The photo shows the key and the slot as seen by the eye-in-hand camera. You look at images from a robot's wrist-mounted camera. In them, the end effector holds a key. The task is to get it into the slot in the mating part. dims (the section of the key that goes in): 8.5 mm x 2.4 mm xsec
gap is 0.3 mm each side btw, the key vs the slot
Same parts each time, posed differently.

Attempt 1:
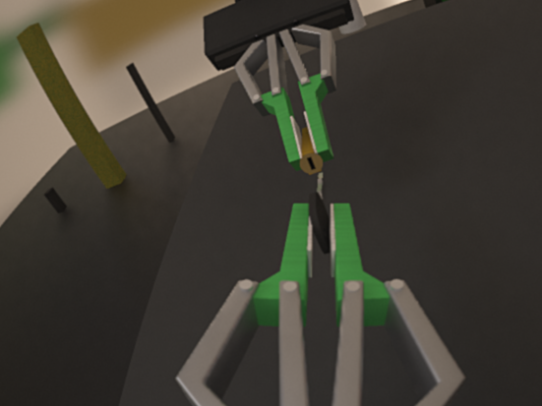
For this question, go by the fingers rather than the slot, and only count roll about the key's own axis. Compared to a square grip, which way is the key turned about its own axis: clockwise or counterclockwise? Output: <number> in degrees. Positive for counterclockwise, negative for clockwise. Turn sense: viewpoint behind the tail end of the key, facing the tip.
18
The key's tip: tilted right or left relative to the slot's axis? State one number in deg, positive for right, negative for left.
2
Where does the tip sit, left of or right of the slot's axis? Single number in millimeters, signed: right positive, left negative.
5.6

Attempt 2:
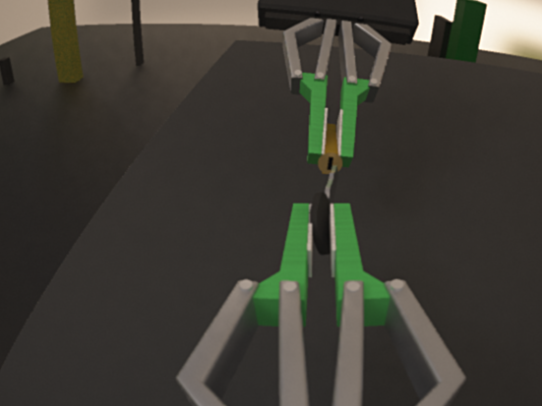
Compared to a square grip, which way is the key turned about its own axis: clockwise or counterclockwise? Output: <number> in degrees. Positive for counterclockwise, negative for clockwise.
15
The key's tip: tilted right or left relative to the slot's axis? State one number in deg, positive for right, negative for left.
9
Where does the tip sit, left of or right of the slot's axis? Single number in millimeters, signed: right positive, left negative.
2.7

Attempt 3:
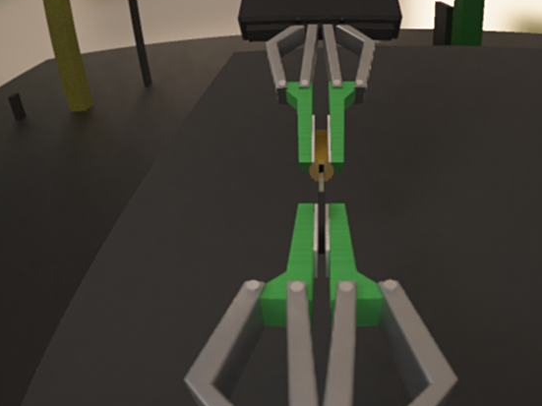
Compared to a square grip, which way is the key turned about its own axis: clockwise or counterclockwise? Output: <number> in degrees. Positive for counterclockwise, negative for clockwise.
0
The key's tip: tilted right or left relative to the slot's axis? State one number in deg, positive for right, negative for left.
0
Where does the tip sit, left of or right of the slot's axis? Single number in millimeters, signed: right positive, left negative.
0.0
